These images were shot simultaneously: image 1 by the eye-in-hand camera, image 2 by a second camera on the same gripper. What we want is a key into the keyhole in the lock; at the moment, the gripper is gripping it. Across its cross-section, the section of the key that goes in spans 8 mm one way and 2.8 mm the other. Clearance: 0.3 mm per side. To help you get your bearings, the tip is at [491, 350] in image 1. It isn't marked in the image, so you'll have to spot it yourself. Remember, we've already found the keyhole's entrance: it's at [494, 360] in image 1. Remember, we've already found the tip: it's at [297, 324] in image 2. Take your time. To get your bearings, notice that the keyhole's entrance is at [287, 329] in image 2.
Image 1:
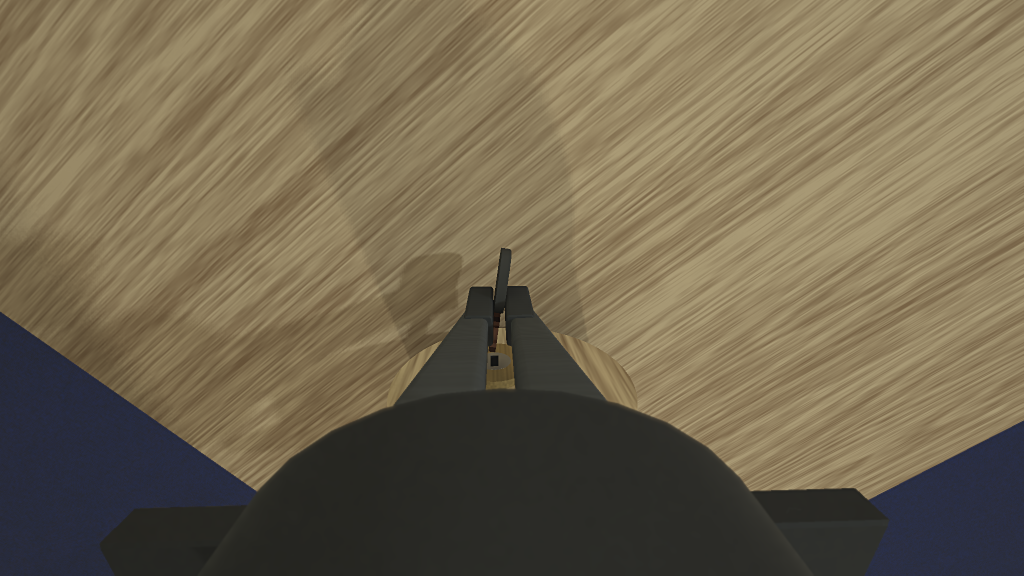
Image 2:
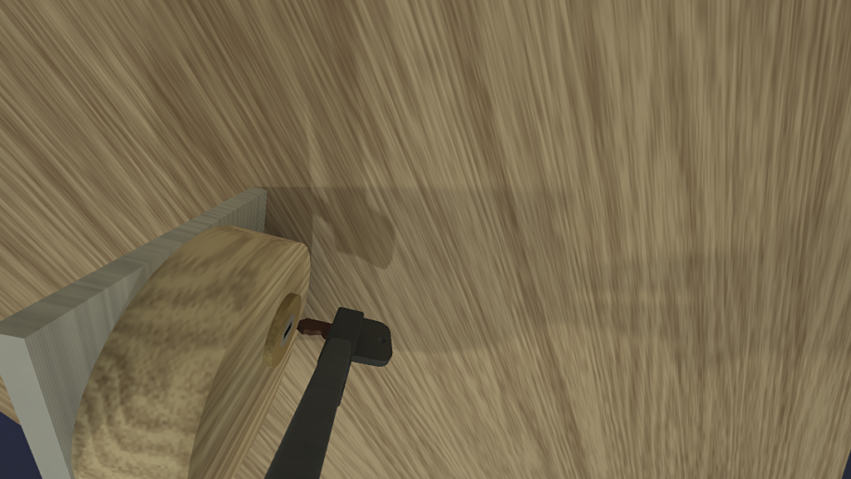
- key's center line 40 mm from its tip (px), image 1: [504, 258]
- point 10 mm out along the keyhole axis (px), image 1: [493, 339]
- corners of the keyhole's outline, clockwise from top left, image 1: [490, 355], [498, 355], [498, 366], [490, 366]
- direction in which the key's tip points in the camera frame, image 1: [-0.14, 0.98, 0.17]
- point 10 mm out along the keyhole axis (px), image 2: [311, 335]
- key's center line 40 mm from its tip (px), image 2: [382, 343]
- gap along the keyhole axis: 3.0 mm
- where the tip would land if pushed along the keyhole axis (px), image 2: [291, 323]
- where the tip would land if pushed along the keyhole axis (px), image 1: [492, 357]
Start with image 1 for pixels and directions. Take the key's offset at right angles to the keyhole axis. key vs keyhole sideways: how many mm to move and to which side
1.0 mm, right
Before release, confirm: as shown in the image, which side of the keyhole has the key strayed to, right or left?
Left
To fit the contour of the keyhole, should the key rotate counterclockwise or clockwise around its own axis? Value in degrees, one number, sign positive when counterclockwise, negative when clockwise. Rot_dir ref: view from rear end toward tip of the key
+1
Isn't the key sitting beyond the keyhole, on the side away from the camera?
Yes
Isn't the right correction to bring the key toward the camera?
Yes
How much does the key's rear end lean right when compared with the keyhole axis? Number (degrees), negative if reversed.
+9
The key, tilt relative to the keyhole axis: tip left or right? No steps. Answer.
left
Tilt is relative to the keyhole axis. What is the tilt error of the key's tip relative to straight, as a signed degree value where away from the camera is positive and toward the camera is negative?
-10°
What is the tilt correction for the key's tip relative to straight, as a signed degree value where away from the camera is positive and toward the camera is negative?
+10°
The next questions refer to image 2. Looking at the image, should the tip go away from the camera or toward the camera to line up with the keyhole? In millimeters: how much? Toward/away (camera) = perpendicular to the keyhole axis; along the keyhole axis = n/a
toward, 1.5 mm
